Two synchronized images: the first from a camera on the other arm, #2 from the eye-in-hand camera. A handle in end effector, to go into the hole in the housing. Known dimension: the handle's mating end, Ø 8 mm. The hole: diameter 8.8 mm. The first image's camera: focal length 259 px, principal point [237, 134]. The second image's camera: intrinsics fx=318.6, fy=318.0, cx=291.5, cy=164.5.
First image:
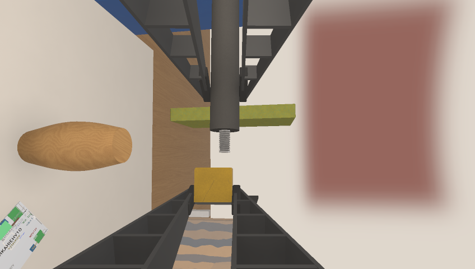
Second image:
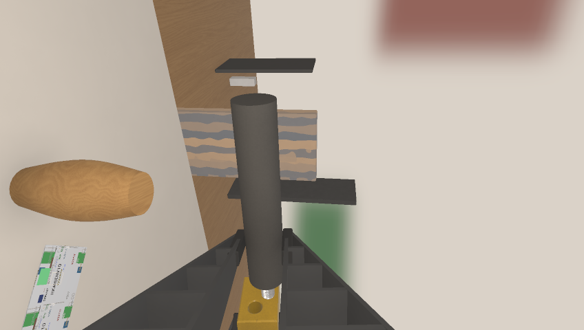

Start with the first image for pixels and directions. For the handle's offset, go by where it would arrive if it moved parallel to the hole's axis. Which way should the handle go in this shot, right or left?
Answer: It should go left.

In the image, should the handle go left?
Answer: Yes

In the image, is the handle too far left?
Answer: No
